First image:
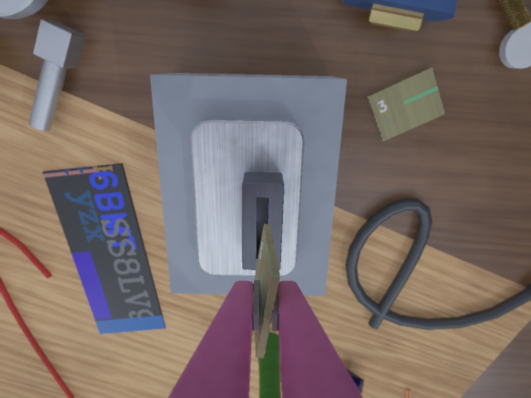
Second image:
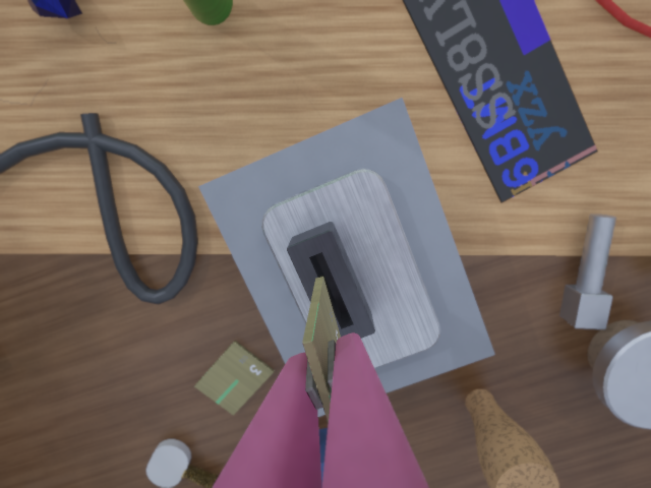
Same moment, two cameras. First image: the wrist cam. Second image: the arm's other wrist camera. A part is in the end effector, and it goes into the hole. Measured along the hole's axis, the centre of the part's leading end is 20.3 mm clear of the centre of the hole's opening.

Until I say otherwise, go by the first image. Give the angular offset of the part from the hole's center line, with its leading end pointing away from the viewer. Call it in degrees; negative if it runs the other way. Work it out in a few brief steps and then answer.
Leading end at (261, 257)
30 mm back along its center line: (267, 313)
If it were straight, that would be at (259, 319)
The difference has a component of 5.3 px toward the viewer
At about 3.23 px/mm, that's 5.3 / 3.23 = 1.6 mm
Its rear end leans asin(1.6 / 30) = 3° that way, so its leading end points away from the viewer
=> 3
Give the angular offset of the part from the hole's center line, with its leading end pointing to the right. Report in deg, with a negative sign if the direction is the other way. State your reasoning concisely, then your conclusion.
Leading end at (261, 257)
30 mm back along its center line: (267, 313)
If it were straight, that would be at (259, 319)
The difference has a component of 7.3 px to the right
At about 3.99 px/mm, that's 7.3 / 3.99 = 1.8 mm
Its rear end leans asin(1.8 / 30) = 3° that way, so its leading end points to the left
=> -3
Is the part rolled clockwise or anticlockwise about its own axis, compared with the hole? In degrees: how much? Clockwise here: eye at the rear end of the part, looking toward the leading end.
8° clockwise
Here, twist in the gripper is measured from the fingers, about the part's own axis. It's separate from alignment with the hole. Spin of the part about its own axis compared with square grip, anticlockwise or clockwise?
Clockwise
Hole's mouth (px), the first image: (262, 229)
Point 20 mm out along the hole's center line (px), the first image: (261, 255)
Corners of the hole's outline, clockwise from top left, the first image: (256, 197), (268, 197), (267, 258), (256, 258)
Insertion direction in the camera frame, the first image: [0.00, -0.36, 0.93]
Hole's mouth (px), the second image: (331, 291)
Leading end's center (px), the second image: (331, 316)
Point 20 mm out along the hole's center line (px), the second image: (331, 317)
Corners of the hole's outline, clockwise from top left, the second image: (309, 257), (322, 252), (353, 324), (341, 329)
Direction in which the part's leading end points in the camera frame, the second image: [0.06, -0.31, 0.95]
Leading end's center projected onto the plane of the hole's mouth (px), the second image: (331, 290)
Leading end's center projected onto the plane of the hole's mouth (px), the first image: (261, 229)
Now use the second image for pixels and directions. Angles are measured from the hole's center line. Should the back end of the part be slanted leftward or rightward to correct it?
It should be slanted rightward.
